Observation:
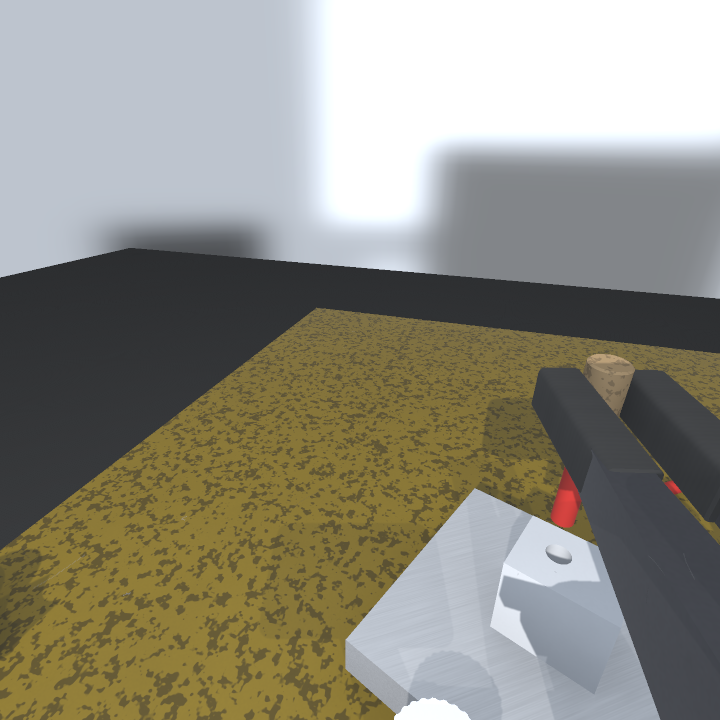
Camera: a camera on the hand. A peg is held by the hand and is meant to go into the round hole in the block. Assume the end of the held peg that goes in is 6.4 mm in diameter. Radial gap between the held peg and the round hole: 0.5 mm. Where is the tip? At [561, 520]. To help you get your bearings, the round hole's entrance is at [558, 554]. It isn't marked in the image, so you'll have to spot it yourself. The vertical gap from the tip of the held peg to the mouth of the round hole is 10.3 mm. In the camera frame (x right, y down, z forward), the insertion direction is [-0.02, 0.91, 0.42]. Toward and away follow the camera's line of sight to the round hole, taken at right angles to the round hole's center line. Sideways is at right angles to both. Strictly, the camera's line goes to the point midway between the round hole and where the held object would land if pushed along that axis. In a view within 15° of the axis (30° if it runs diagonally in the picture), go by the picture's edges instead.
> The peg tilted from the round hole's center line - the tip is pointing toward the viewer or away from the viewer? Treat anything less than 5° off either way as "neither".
neither
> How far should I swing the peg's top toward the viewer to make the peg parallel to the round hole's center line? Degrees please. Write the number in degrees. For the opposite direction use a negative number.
-3
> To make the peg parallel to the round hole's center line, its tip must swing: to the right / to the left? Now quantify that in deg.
1° right
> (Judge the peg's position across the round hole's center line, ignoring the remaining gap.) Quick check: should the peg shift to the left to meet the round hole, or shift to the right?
It should shift to the right.
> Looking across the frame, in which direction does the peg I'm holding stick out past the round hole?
To the left.
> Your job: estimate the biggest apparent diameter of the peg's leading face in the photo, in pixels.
21
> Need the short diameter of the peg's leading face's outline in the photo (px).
13
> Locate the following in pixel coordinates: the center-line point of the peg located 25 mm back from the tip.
[582, 452]
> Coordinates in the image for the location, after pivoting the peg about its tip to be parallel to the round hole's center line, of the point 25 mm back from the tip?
[581, 448]
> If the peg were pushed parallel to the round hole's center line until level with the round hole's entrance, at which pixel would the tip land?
[554, 545]
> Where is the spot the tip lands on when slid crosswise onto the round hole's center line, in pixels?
[566, 528]
